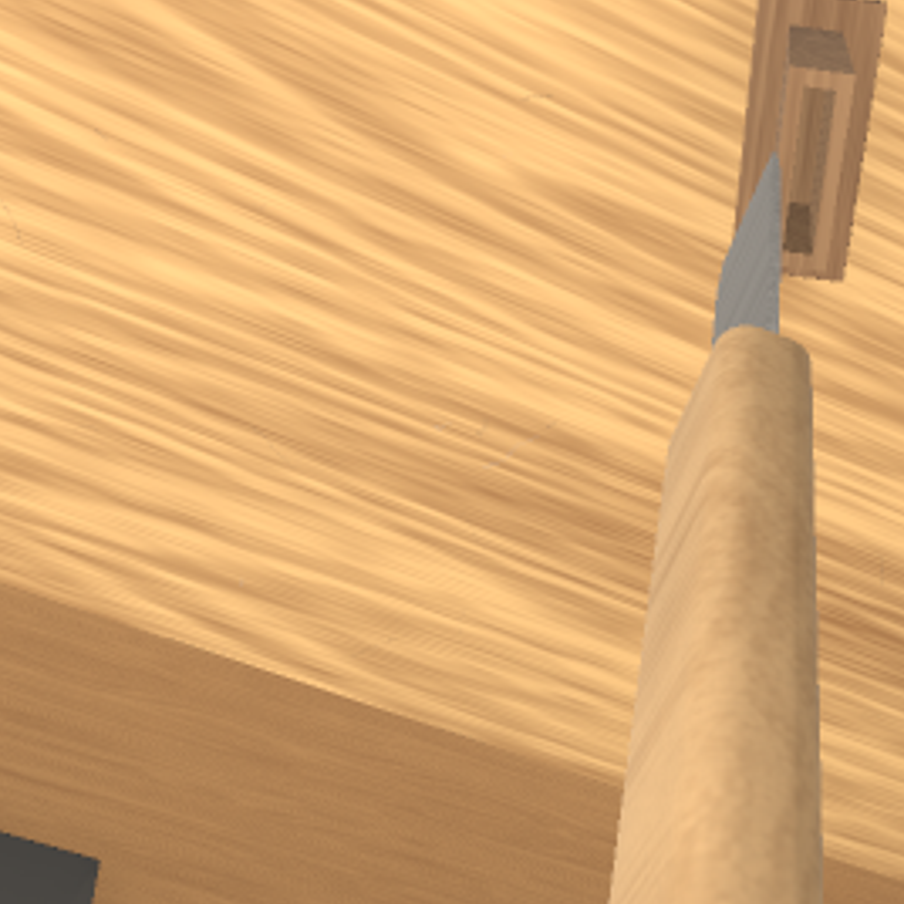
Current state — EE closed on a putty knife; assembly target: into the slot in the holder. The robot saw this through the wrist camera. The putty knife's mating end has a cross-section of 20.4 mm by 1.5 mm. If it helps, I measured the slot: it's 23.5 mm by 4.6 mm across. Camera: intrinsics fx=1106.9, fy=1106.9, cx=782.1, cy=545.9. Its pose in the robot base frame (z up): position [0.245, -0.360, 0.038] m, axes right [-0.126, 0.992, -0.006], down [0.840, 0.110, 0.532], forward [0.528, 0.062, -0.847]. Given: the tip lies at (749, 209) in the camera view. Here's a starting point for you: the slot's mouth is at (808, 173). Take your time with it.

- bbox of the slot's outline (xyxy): [782, 86, 836, 255]
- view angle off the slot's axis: 14°
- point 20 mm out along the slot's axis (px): (810, 211)
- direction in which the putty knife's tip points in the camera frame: [0.01, -0.69, 0.72]
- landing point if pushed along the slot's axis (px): (749, 206)

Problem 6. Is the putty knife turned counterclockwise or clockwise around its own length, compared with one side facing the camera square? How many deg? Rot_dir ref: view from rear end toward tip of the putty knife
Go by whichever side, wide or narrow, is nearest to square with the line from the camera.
19° clockwise

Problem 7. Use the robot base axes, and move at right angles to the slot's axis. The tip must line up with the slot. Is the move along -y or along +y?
+y

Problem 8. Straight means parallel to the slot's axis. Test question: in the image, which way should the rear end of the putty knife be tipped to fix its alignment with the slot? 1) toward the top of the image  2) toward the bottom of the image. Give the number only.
1

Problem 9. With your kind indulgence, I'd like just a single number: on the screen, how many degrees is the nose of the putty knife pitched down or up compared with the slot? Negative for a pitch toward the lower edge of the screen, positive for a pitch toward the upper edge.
+12°

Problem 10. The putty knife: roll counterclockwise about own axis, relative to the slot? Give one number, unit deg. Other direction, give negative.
-16

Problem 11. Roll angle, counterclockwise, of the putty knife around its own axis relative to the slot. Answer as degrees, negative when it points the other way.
-16

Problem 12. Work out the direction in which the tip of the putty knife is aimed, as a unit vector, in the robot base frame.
[-0.20, -0.02, -0.98]

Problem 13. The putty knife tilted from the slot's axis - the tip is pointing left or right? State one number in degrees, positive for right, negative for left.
0

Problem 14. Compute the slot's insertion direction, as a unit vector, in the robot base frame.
[0.00, 0.00, -1.00]

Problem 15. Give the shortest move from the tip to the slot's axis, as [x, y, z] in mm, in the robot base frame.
[-5.7, 7.9, 0.0]

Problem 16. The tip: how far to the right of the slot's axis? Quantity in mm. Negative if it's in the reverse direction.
-8.6

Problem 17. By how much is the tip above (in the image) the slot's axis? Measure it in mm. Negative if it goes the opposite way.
-4.7
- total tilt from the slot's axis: 12°
